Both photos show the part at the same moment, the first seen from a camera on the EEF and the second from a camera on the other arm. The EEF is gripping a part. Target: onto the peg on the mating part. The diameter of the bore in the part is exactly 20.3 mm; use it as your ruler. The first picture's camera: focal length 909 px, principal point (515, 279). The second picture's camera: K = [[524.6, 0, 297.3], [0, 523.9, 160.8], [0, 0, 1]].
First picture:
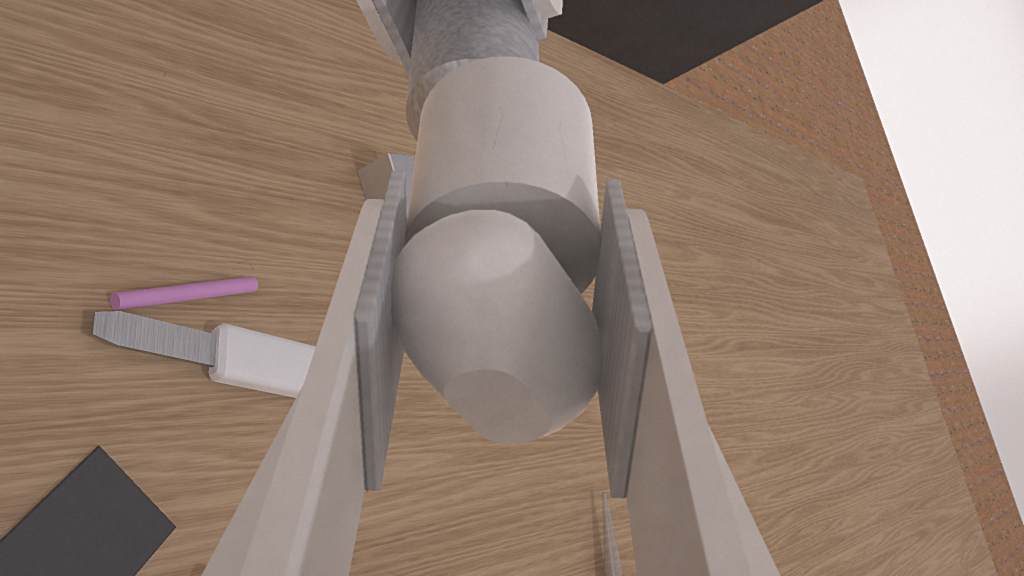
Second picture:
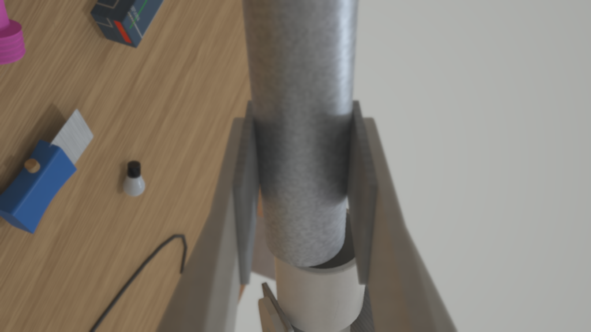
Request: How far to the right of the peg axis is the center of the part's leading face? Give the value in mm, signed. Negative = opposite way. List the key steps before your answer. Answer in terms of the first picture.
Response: Leading end at (506, 128), peg at (473, 125)
Gap along the axis ≈ 0.6 mm
Pushed straight on, it lands at (506, 125)
Its miss has a component of 32.3 px to the right
Scale that way ≈ 7.31 px/mm
Offset = 32.3 / 7.31 = 4.4 mm
=> 4.4
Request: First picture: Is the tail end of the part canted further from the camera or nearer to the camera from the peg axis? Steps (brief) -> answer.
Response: Leading end at (506, 128)
30 mm back along its center line: (501, 292)
If it were straight, that would be at (508, 297)
The difference has a component of 4.7 px nearer to the camera
At about 5.61 px/mm, that's 4.7 / 5.61 = 0.8 mm
Its tail end leans asin(0.8 / 30) = 2° that way, so its leading end points further from the camera
=> nearer
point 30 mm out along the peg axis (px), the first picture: (469, 292)
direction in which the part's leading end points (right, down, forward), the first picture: [0.01, -0.74, 0.68]
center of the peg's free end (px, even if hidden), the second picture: (304, 239)
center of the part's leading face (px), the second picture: (321, 235)
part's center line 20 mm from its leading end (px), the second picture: (320, 286)
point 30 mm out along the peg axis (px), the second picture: (306, 309)
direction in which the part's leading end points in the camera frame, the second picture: [-0.01, -0.77, -0.64]
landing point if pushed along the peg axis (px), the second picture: (321, 233)
